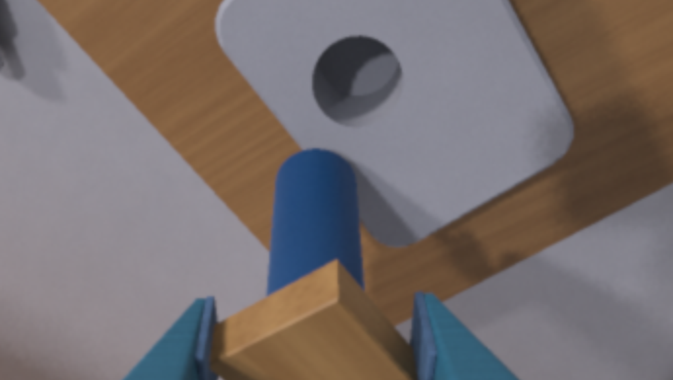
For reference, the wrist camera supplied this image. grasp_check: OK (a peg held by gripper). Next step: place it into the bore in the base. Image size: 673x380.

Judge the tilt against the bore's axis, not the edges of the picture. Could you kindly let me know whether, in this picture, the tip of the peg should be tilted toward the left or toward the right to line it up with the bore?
The tip should be tilted toward the right.
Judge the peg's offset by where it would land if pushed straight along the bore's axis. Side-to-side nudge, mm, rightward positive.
8.1 mm
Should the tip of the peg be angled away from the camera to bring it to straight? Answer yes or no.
yes
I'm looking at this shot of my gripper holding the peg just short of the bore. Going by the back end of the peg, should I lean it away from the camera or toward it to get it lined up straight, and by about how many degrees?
Toward the camera, 5°
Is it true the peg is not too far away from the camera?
No
